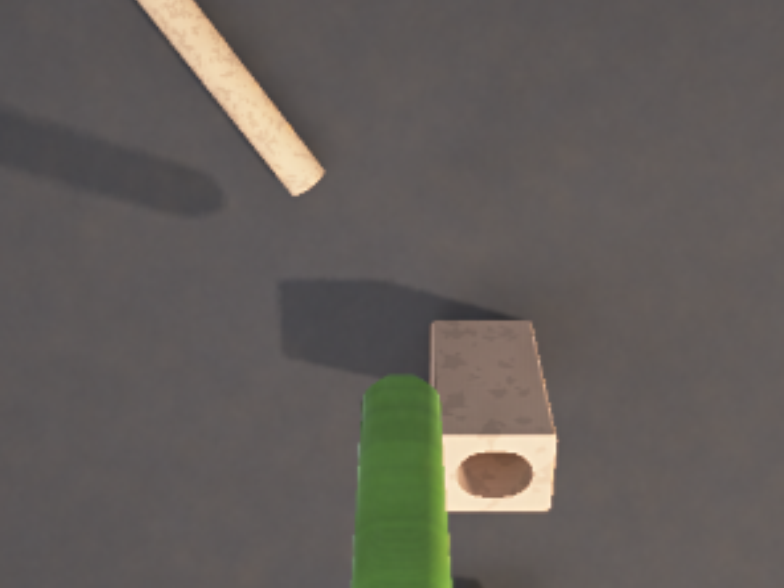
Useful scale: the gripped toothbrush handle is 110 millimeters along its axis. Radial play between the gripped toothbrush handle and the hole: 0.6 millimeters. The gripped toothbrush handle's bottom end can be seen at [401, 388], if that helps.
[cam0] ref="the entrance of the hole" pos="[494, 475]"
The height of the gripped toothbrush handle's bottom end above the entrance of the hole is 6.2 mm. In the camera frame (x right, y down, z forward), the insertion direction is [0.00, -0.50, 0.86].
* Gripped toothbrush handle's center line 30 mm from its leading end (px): [401, 522]
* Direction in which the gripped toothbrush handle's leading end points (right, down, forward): [0.00, -0.50, 0.86]
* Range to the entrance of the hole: 17.2 cm
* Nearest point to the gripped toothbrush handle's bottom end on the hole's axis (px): [497, 499]
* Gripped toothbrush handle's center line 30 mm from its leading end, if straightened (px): [401, 522]
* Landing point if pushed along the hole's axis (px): [401, 365]

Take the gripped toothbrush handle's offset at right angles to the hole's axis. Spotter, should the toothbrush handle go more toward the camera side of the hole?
No

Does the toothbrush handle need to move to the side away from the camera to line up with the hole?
Yes
